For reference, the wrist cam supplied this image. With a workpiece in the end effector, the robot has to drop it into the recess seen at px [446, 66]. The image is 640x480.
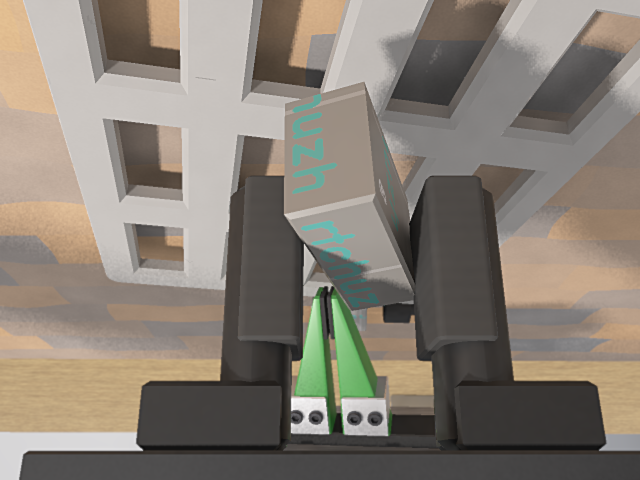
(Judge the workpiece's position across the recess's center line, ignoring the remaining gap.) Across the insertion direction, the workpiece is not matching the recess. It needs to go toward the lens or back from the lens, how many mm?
Back from the lens, 8 mm.

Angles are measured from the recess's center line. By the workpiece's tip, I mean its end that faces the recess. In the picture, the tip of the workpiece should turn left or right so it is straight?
right

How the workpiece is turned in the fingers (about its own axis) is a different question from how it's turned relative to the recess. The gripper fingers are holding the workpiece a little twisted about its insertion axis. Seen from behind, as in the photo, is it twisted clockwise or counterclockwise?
Counterclockwise

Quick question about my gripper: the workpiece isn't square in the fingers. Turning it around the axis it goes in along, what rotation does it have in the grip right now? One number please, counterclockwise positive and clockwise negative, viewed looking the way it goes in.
19°

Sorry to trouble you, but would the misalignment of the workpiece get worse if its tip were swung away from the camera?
Yes

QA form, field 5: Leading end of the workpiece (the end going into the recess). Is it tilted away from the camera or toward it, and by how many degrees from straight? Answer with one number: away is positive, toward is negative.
5°

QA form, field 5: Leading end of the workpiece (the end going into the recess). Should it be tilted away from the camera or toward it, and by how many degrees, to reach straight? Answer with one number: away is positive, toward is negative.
-5°

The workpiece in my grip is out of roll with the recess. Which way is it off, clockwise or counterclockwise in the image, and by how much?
Counterclockwise, by 30°.

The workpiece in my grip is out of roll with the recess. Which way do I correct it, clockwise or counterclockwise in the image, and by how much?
Clockwise, by 30°.

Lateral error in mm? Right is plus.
-22 mm

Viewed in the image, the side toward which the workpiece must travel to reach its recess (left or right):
Right
